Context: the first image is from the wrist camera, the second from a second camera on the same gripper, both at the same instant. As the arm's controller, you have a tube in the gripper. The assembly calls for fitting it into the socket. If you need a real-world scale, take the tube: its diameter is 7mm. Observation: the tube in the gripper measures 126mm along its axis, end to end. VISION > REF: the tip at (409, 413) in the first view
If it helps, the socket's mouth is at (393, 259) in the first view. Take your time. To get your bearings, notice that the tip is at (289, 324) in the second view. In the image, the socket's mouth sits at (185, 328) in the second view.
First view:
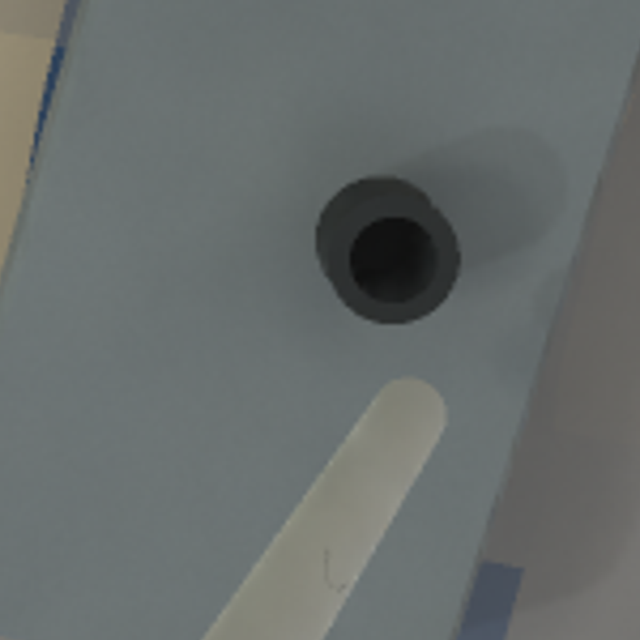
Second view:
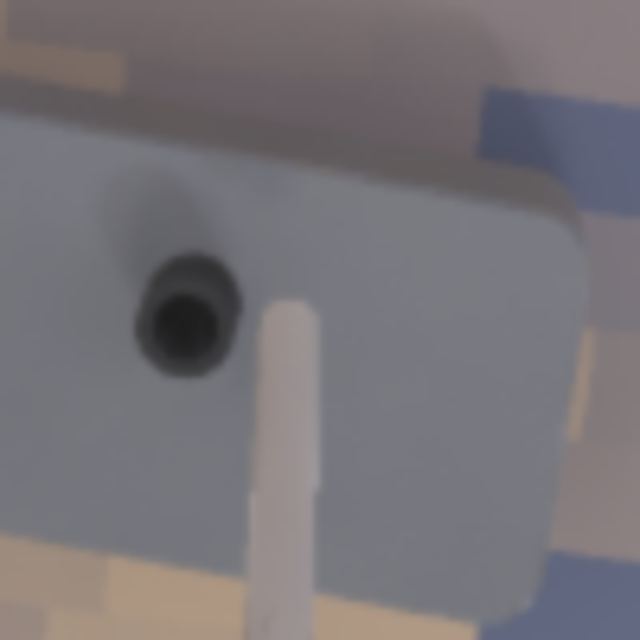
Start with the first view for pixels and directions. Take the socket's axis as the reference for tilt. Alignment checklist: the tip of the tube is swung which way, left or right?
right
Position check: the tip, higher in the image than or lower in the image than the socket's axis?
lower
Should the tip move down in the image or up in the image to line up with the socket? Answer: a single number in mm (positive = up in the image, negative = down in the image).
13.6
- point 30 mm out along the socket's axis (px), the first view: (443, 331)
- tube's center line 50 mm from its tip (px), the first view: (305, 575)
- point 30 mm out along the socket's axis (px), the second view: (156, 414)
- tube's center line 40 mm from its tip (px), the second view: (280, 555)
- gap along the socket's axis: 5.7 mm
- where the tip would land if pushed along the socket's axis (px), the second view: (292, 309)
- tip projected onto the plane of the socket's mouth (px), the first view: (401, 398)
